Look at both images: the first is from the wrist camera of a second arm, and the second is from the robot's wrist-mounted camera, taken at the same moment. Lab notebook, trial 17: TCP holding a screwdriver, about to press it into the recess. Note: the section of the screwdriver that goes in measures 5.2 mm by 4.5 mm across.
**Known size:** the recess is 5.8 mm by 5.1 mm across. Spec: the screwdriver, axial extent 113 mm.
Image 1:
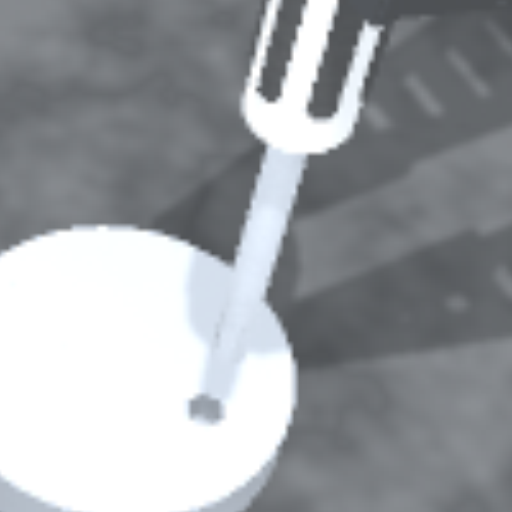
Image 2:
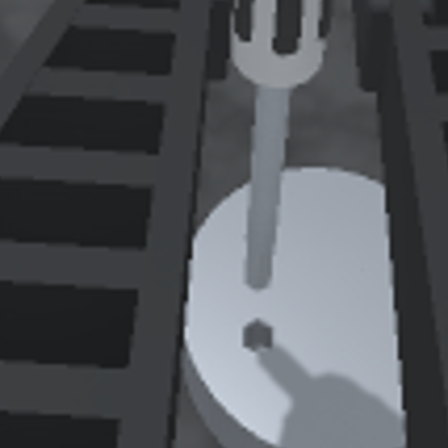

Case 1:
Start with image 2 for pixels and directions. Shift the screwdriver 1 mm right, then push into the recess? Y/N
No. Turn the screwdriver 5° counterclockwise, as seen from its upper end. Then make that move, and slide it straight in.
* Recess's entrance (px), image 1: (206, 408)
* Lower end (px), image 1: (228, 353)
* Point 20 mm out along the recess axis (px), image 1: (228, 330)
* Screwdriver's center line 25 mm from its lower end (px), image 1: (259, 245)
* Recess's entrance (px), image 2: (258, 336)
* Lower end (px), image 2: (257, 278)
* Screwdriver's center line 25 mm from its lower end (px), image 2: (266, 176)
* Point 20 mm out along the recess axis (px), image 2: (265, 260)
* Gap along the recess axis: 16 mm
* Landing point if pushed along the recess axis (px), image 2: (252, 336)
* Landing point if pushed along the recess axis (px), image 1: (210, 413)
